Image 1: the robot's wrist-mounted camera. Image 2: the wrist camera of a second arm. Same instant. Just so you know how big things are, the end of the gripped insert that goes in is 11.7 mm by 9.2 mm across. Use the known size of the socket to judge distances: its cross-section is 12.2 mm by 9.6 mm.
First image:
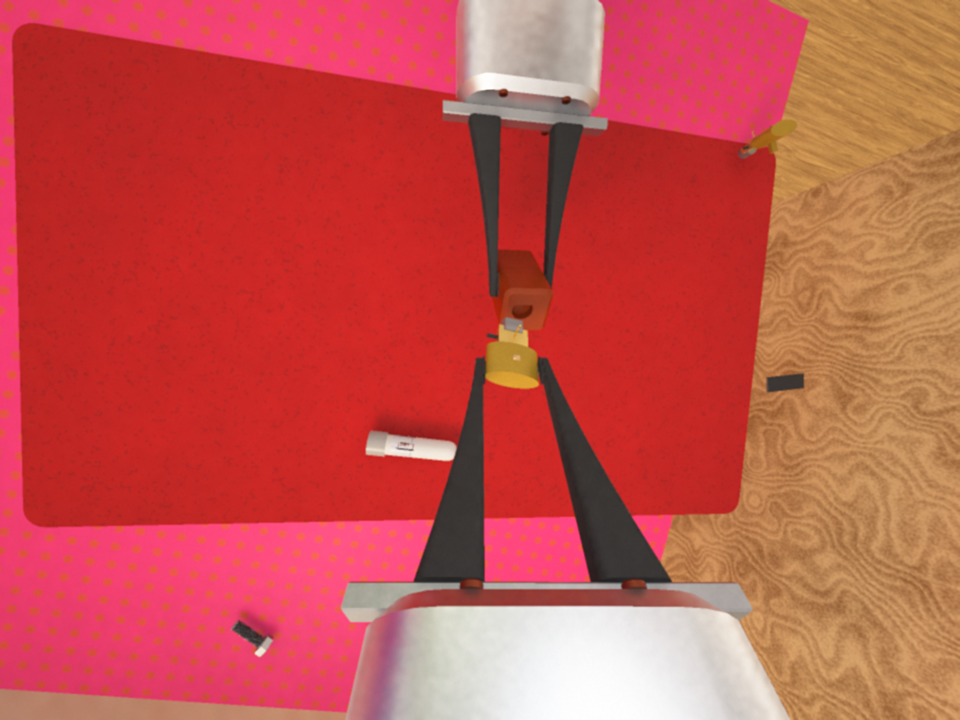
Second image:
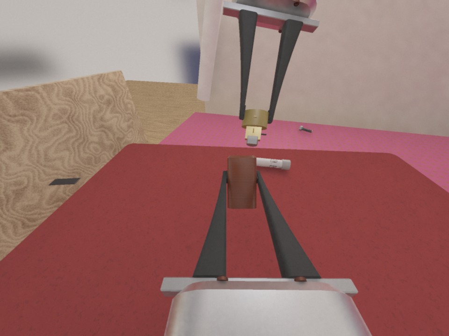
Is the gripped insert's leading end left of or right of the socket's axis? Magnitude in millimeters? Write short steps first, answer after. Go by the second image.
Tip at (251, 144), socket at (243, 156)
Gap along the axis ≈ 11.9 mm
Pushed straight in, it lands at (251, 156)
Its miss has a component of 8.2 px right
Scale that way ≈ 0.97 px/mm
Offset = 8.2 / 0.97 = 8.5 mm
So: 8.5 mm right
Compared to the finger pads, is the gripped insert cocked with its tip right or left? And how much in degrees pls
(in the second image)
3° left
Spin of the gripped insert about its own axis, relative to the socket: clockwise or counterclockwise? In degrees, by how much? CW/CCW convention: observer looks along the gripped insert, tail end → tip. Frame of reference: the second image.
9° clockwise
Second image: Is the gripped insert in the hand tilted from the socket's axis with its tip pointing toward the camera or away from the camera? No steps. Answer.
toward
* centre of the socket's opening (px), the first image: (522, 310)
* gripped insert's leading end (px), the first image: (512, 322)
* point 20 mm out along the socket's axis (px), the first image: (530, 332)
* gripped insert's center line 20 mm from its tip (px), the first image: (512, 351)
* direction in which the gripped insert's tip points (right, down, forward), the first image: [0.06, -0.80, 0.59]
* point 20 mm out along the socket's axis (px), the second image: (243, 137)
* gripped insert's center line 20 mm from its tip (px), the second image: (254, 127)
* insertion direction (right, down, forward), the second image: [0.00, 1.00, 0.01]
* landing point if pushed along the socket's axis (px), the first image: (508, 310)
